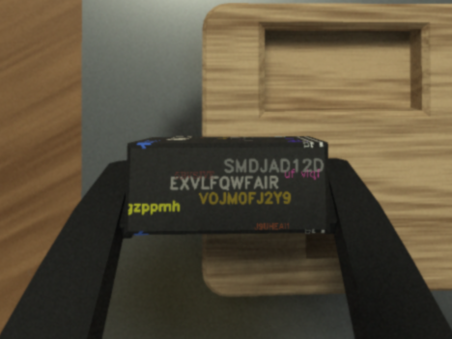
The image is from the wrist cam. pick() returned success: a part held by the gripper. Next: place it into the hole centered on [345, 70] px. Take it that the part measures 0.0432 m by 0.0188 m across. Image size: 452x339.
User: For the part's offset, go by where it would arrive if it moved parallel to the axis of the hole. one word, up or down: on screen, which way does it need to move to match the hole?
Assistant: up
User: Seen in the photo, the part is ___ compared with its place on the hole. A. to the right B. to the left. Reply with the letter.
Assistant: B
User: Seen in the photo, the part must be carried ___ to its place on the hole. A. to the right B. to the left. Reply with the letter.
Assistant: A
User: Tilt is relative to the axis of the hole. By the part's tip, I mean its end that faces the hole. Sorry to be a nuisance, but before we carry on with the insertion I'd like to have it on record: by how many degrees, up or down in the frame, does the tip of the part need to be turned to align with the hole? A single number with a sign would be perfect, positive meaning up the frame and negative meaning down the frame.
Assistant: +7°
